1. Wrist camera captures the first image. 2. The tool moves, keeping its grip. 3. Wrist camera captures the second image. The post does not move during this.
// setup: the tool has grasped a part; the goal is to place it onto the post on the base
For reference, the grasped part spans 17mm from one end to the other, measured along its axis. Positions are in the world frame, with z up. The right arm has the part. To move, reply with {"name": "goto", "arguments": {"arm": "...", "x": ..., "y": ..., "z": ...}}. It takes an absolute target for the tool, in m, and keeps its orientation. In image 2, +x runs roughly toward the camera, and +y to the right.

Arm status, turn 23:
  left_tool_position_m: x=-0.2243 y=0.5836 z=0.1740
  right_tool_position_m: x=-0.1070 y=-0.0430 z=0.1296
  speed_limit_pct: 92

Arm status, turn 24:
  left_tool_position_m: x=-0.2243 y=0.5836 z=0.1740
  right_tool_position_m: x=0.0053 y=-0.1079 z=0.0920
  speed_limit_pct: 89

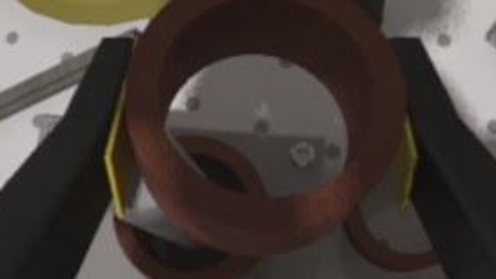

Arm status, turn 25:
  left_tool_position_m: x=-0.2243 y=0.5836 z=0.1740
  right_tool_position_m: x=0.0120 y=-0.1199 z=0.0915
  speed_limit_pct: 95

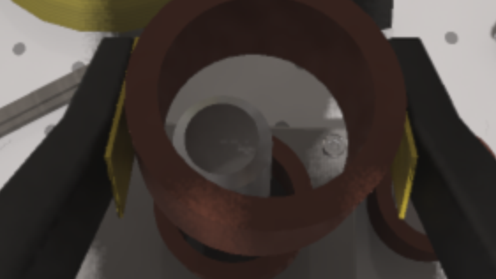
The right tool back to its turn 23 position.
{"name": "goto", "arguments": {"arm": "right", "x": -0.1070, "y": -0.0430, "z": 0.1296}}
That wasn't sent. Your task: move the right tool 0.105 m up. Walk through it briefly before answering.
Now at x=0.0120 y=-0.1199 z=0.0915
Move by x=0.0000 y=0.0000 z=0.1050
x: 0.0120 + 0.0000 = 0.0120
y: -0.1199 + 0.0000 = -0.1199
z: 0.0915 + 0.1050 = 0.1965
Answer: {"name": "goto", "arguments": {"arm": "right", "x": 0.0120, "y": -0.1199, "z": 0.1965}}
